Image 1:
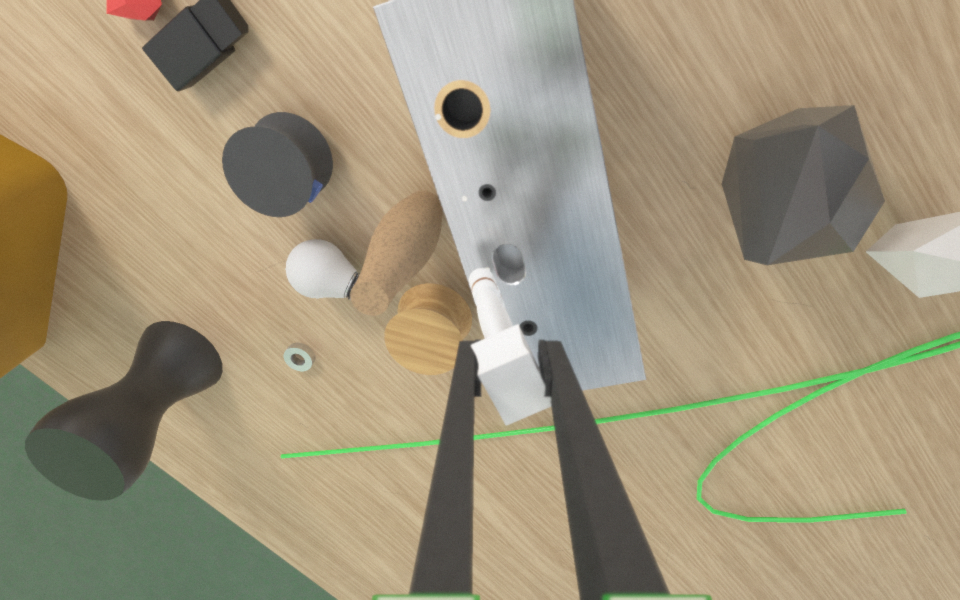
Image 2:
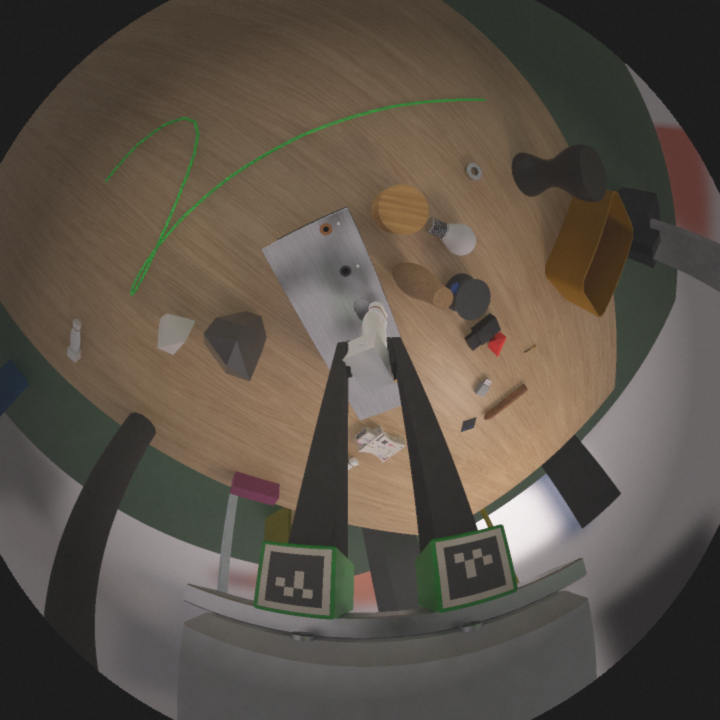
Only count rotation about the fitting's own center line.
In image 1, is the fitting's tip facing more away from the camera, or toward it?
Away

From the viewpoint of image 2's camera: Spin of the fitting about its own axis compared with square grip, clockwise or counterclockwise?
Counterclockwise
